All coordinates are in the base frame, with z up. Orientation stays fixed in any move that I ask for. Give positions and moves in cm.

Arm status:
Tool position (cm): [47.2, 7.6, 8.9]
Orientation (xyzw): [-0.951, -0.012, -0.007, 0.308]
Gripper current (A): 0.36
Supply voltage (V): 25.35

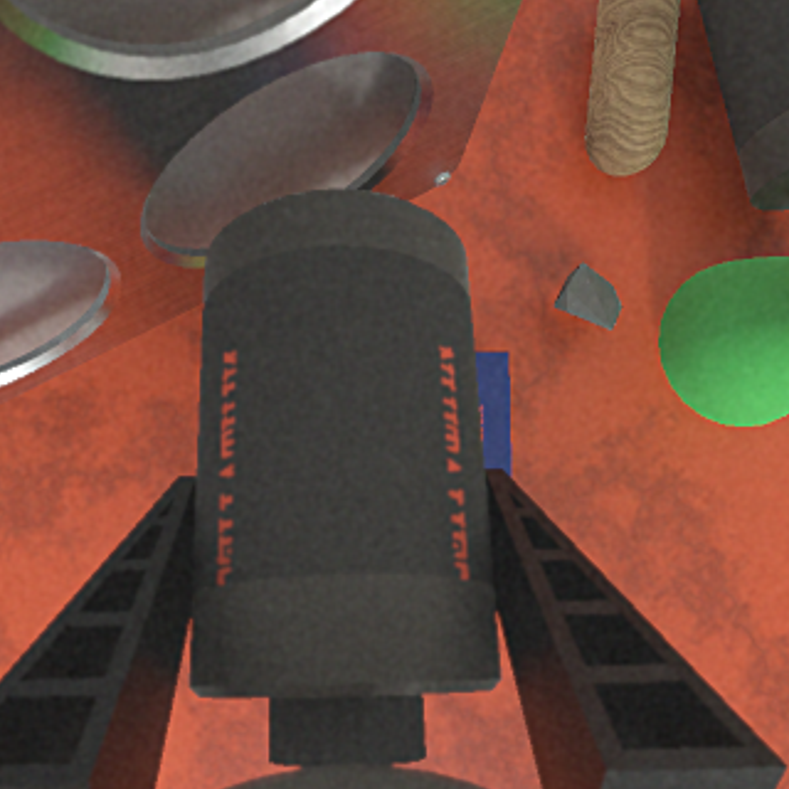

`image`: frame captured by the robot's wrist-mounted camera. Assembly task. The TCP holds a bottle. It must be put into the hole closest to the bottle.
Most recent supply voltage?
25.35 V
